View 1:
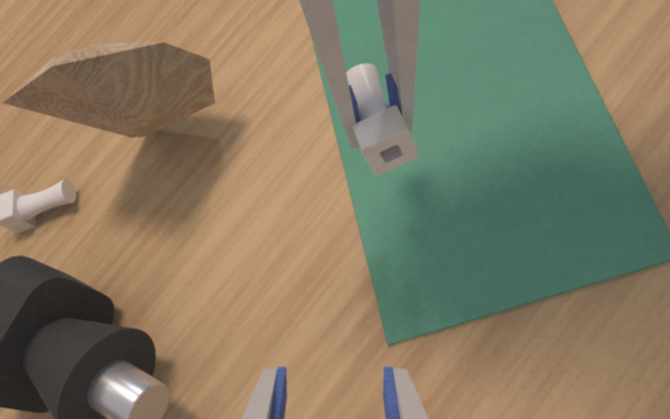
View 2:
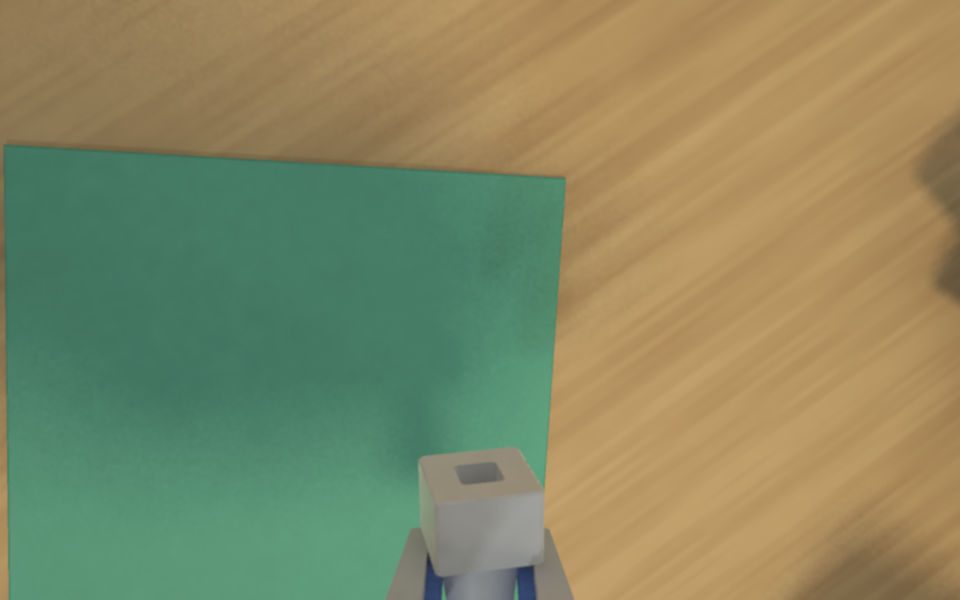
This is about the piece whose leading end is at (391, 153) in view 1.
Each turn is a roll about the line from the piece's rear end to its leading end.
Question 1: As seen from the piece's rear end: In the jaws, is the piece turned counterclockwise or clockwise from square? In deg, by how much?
Clockwise, 12°

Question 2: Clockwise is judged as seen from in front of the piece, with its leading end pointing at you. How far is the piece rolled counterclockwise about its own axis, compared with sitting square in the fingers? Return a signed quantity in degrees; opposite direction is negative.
12

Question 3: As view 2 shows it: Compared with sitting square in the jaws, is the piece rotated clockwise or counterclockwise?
Counterclockwise

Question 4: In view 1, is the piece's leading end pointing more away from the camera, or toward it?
Toward

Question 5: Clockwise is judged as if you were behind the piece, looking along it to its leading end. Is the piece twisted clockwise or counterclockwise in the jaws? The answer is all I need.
Clockwise
